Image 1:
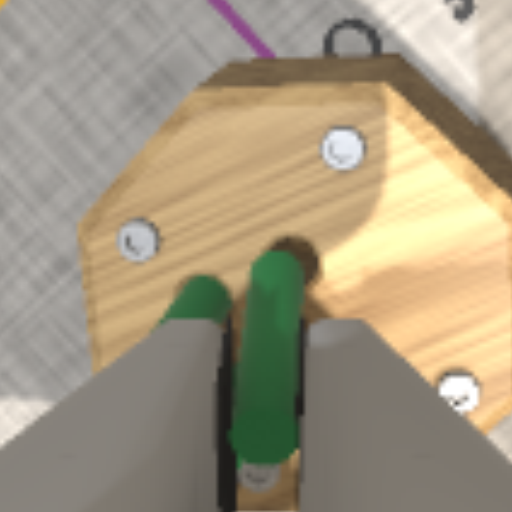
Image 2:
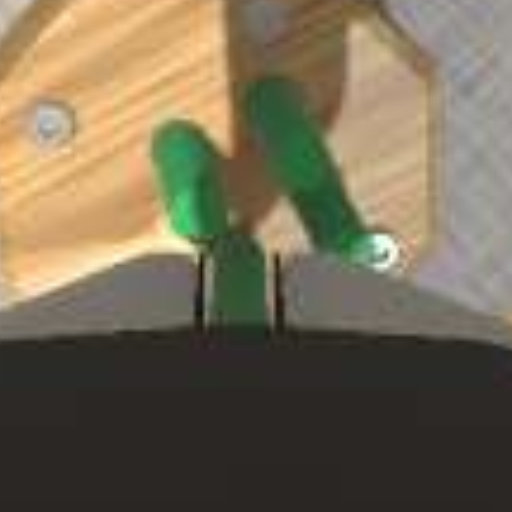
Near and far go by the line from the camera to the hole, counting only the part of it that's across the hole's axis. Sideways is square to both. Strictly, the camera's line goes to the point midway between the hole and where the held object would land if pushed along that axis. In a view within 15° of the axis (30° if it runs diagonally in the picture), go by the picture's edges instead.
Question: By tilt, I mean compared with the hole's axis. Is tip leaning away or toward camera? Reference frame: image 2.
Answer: away
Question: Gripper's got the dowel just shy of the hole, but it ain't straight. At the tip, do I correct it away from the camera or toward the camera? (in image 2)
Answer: Toward
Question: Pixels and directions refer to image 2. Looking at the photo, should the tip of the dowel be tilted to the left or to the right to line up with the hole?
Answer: To the left.
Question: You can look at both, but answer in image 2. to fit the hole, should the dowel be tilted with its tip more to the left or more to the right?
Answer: left
